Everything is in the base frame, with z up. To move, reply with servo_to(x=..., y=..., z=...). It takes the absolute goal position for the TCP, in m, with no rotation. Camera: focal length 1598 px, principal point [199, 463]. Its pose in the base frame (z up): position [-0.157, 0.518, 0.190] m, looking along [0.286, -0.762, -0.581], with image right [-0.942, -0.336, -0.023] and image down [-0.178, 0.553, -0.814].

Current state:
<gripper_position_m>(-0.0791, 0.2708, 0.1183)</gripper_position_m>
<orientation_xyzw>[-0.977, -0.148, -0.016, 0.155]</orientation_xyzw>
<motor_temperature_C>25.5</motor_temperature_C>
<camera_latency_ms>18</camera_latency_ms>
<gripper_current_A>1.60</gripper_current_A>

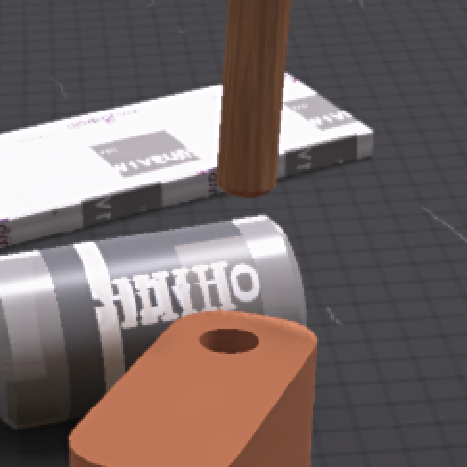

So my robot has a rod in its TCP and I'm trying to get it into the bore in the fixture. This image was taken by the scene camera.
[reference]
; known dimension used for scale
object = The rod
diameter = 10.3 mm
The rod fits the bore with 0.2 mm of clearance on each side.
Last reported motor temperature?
25.5 C
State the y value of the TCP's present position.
0.2708
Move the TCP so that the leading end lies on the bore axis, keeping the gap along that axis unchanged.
servo_to(x=-0.0791, y=0.2771, z=0.1191)
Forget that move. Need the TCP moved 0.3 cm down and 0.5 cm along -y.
servo_to(x=-0.0791, y=0.2658, z=0.1153)
